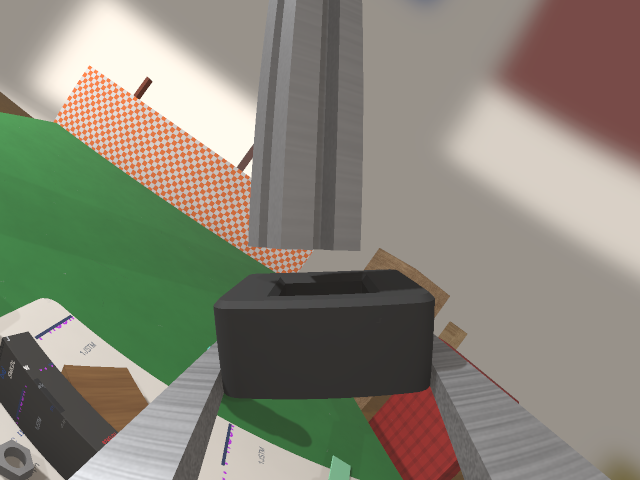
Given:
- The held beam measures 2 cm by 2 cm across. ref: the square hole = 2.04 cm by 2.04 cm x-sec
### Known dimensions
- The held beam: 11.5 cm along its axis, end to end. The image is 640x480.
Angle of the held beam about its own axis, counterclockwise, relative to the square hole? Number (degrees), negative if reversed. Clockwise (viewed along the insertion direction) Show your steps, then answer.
Across its tip, its midline runs from (262, 247) to (336, 249)
Matched to the square hole, that would run from (260, 247) to (343, 250)
So it's rolled about 31° counterclockwise
Answer: 31
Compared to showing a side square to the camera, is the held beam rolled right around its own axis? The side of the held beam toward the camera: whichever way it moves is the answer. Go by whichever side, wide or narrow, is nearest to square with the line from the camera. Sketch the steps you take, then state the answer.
Across its tip, its midline runs from (262, 247) to (336, 249)
Square to the camera, that would run from (259, 247) to (343, 250)
So it's rolled about 28° right
Answer: yes
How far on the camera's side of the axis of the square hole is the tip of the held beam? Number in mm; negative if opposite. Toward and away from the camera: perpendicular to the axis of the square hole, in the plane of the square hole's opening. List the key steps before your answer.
Tip at (301, 248), square hole at (323, 284)
Gap along the axis ≈ 8.4 mm
Pushed straight in, it lands at (302, 283)
Its miss has a component of 1.6 px farther from the camera
Scale that way ≈ 0.78 px/mm
Offset = 1.6 / 0.78 = 2.1 mm
Answer: -2.1
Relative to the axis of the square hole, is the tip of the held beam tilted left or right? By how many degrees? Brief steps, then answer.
Tip at (301, 248)
50 mm back along its center line: (310, 59)
If it were straight, that would be at (296, 53)
The difference has a component of 13.6 px right
At about 3.84 px/mm, that's 13.6 / 3.84 = 3.5 mm
Its back end leans asin(3.5 / 50) = 4° that way, so its tip points left
Answer: left, 4°
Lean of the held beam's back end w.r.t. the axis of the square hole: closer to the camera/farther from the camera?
farther
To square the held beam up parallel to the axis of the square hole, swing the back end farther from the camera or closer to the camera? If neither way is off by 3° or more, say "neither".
closer
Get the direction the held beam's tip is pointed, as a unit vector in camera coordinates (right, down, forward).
[-0.04, 1.00, -0.01]
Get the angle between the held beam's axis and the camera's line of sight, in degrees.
89°
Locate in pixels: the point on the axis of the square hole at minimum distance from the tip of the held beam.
(322, 248)
